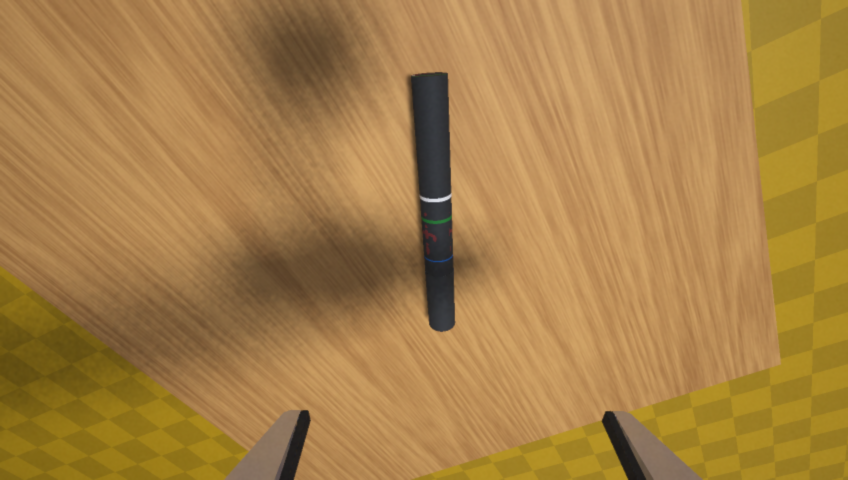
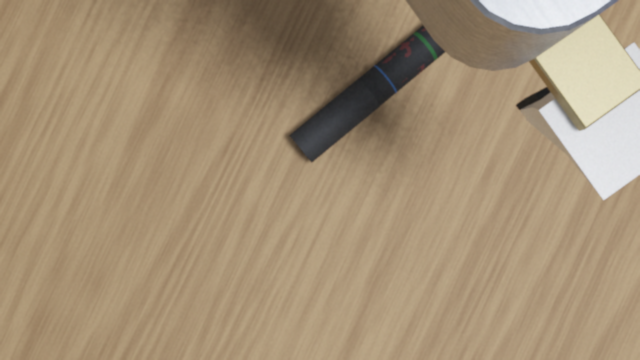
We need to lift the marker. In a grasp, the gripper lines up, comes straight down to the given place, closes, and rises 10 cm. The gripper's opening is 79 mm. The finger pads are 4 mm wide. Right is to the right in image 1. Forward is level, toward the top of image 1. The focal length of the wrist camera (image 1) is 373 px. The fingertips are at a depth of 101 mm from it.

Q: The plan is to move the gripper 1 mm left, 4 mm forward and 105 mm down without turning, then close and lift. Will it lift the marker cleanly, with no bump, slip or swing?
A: No.

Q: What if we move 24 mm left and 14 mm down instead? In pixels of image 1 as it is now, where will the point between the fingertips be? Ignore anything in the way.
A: (372, 374)

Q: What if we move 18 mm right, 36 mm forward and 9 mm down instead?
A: (533, 288)

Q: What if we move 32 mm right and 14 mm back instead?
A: (565, 444)

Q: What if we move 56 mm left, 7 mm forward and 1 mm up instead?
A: (242, 401)
